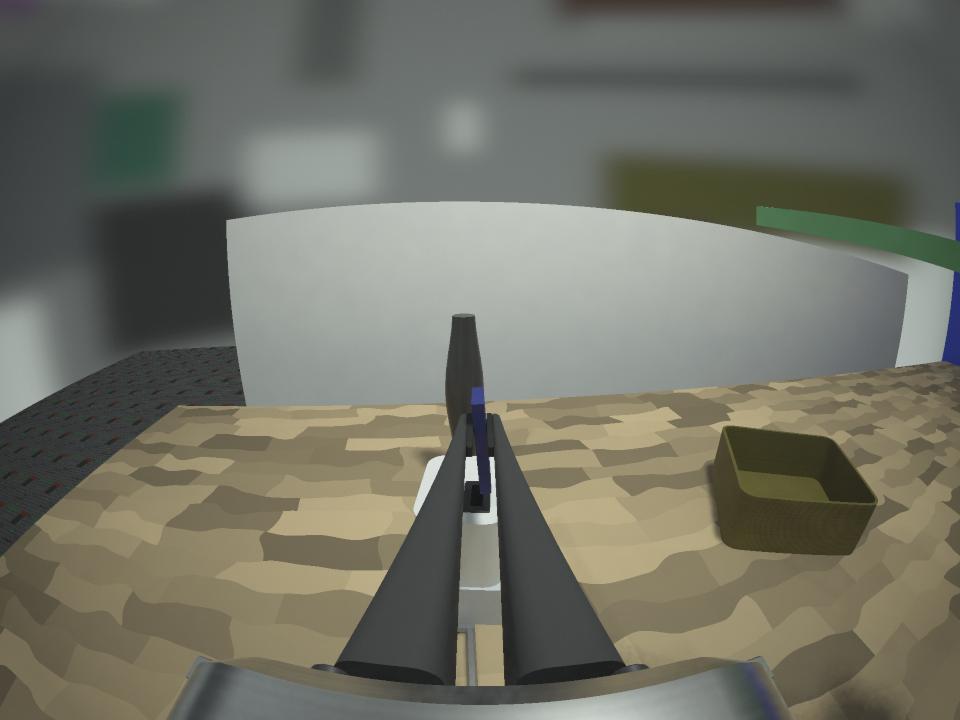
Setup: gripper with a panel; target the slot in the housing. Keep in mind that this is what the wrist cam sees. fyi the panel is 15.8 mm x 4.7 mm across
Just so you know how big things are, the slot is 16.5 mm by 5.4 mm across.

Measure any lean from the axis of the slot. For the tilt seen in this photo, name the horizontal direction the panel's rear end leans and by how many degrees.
Left, 5°
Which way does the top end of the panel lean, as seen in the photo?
Left
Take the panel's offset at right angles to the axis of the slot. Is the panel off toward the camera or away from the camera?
toward the camera
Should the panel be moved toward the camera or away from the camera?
away from the camera
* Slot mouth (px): [477, 495]
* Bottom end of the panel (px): [485, 482]
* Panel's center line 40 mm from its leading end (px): [477, 398]
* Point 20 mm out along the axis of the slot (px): [476, 457]
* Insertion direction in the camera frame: [0.00, 0.96, 0.28]
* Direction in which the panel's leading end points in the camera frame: [0.08, 0.94, 0.32]
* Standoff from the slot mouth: 10 mm
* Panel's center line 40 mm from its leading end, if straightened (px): [486, 396]
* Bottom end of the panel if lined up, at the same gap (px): [476, 476]
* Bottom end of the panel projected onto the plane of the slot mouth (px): [485, 501]
